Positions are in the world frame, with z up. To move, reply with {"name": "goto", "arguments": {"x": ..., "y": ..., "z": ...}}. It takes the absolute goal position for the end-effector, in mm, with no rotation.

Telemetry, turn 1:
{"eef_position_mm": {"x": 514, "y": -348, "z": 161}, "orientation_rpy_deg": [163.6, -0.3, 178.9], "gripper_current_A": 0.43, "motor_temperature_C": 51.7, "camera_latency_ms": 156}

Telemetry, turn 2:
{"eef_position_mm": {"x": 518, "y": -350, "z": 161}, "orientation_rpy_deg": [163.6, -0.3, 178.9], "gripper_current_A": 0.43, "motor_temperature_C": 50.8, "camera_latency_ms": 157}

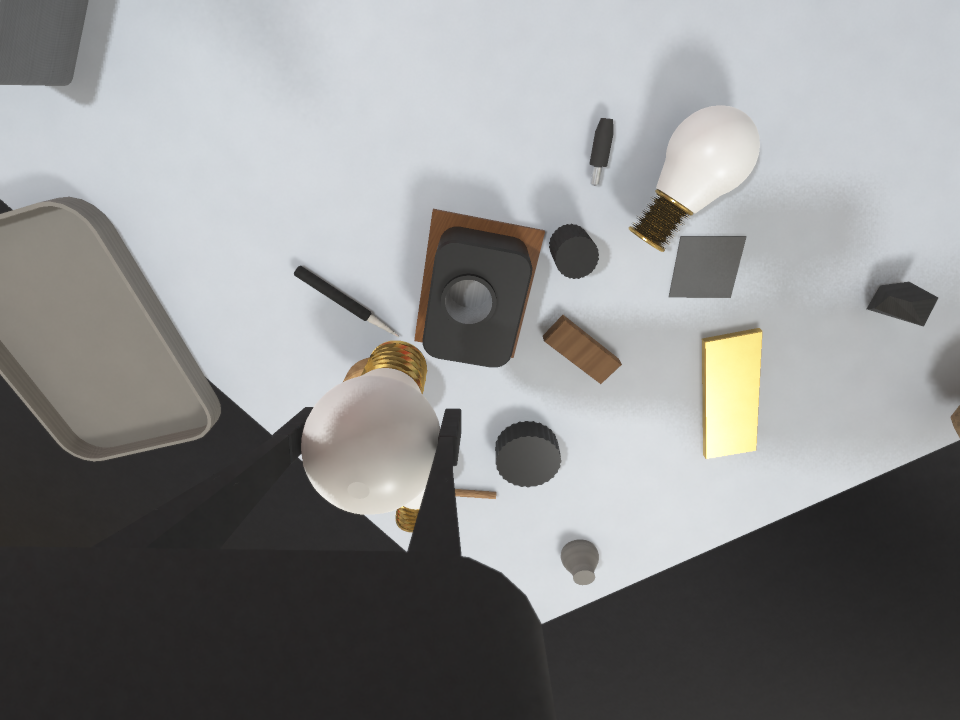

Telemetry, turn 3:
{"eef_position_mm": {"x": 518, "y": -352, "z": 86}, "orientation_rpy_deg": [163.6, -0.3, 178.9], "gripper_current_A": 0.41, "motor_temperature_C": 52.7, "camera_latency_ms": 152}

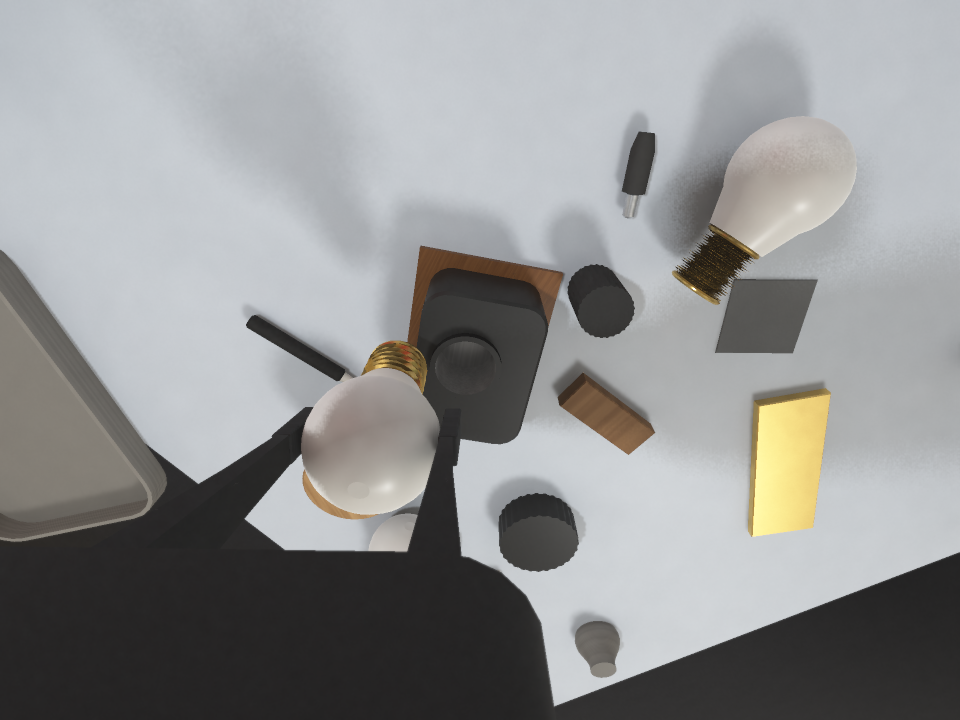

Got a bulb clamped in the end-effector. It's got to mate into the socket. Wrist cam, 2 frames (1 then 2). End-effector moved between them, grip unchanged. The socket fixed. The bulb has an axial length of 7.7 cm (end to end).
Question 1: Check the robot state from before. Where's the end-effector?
{"x": 518, "y": -352, "z": 86}

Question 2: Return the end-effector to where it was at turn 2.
{"name": "goto", "arguments": {"x": 518, "y": -350, "z": 161}}

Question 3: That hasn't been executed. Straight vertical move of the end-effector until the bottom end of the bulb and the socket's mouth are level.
{"name": "goto", "arguments": {"x": 518, "y": -352, "z": 78}}

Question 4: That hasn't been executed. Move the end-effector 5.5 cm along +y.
{"name": "goto", "arguments": {"x": 518, "y": -297, "z": 86}}
